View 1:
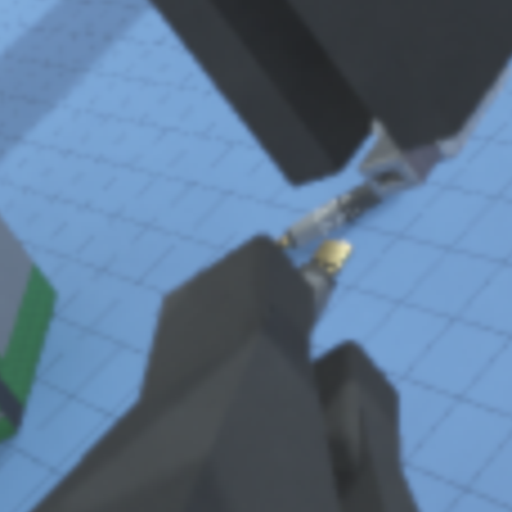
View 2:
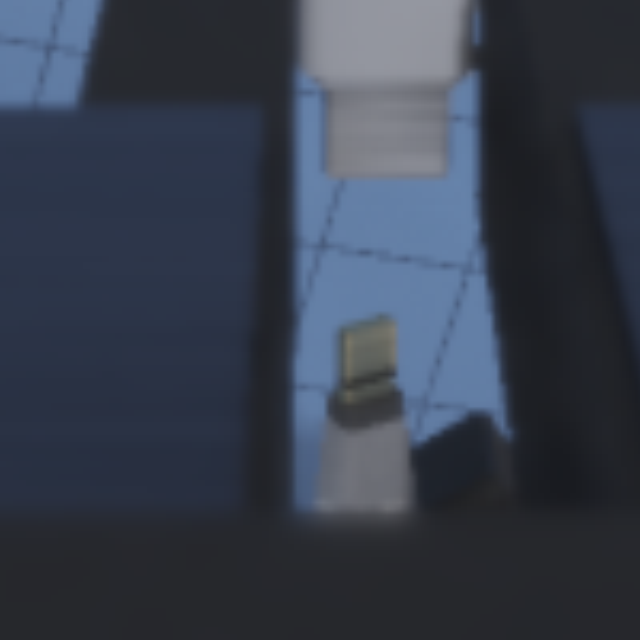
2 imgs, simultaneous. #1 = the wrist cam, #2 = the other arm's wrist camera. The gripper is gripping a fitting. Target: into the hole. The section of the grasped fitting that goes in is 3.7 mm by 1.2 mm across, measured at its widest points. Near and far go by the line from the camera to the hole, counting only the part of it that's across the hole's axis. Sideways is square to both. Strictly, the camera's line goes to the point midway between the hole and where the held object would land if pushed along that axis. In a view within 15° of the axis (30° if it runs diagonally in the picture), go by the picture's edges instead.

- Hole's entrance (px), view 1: [388, 178]
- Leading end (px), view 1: [339, 245]
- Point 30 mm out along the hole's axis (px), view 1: [260, 362]
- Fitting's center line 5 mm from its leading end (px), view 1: [318, 275]
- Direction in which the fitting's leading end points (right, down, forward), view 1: [0.45, -0.62, 0.64]
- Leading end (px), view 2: [366, 323]
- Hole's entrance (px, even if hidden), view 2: [385, 163]
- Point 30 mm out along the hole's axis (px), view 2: [381, 584]
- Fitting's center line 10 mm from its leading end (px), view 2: [365, 462]
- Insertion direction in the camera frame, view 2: [0.00, -0.93, -0.36]
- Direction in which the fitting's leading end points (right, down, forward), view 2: [0.00, -0.93, -0.36]
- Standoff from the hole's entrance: 11.1 mm
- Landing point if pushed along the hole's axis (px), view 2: [368, 162]
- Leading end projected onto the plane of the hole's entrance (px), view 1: [383, 182]
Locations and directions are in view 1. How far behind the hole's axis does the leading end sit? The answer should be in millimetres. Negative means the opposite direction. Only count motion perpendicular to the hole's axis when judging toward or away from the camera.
1.1
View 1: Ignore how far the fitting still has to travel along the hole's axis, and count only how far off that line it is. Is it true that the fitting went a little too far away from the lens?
Yes
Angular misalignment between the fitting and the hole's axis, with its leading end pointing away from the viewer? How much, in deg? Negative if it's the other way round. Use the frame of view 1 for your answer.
0
